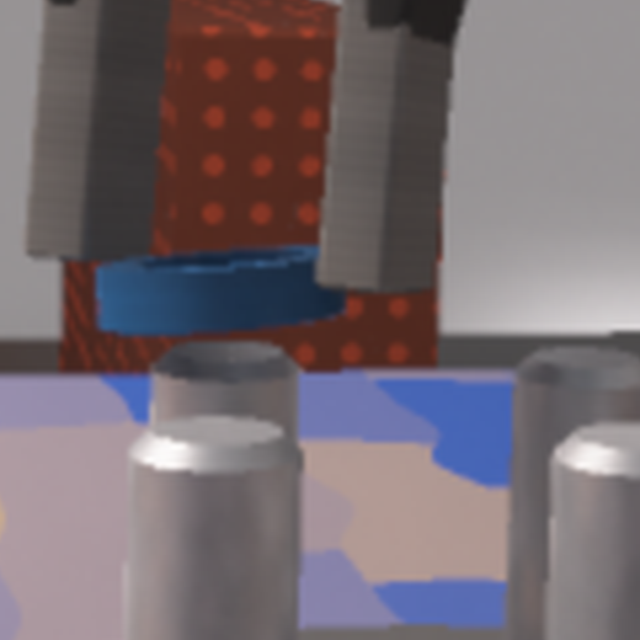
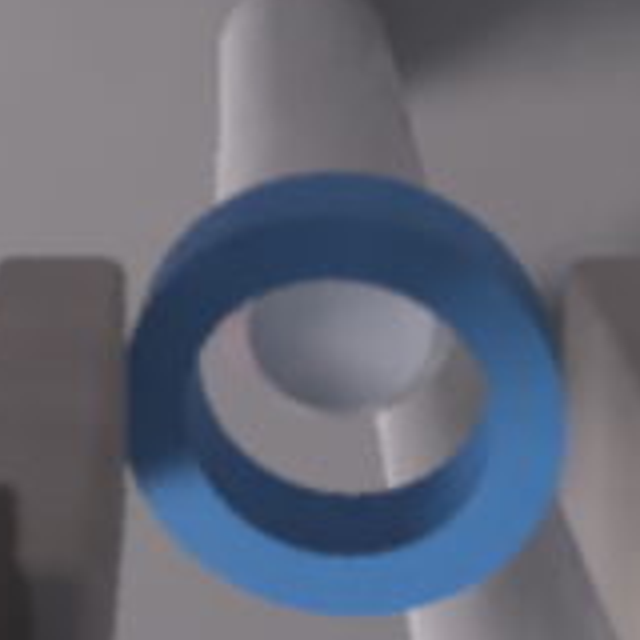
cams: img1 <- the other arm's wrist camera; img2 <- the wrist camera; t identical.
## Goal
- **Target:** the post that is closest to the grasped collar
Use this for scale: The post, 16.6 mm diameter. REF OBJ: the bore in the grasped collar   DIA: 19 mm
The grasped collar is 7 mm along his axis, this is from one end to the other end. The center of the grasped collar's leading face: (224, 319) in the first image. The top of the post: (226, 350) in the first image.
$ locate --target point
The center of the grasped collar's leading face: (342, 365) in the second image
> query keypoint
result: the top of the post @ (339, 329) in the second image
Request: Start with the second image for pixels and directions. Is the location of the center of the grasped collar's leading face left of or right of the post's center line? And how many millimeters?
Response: 0.1 mm left
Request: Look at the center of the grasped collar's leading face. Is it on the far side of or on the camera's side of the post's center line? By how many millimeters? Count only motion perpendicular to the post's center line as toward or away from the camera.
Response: 0.5 mm to the far side
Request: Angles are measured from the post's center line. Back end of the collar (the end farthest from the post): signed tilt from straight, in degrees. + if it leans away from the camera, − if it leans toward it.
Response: -2°
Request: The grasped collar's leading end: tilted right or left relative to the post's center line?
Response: right
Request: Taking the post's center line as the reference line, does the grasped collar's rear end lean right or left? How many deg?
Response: 6 degrees left
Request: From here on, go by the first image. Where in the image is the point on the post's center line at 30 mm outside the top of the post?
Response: (231, 85)
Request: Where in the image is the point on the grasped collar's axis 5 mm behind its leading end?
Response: (221, 275)
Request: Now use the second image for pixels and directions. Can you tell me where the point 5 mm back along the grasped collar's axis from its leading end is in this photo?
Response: (339, 405)
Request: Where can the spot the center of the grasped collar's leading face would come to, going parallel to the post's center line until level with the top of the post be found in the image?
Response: (339, 335)
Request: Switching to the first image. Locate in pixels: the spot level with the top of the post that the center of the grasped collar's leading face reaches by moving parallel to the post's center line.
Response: (224, 351)
